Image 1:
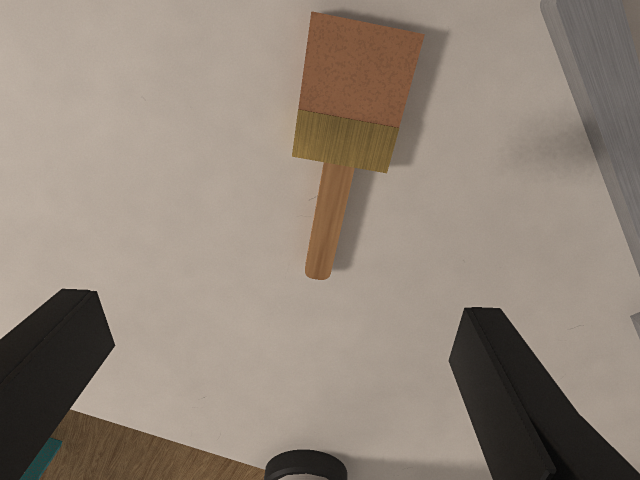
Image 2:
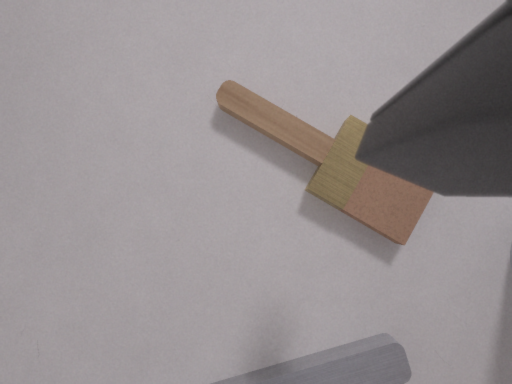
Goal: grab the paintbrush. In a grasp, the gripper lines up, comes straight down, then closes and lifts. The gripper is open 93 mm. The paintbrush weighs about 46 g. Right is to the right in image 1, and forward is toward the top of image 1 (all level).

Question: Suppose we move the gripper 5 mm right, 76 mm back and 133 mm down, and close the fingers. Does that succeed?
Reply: Yes
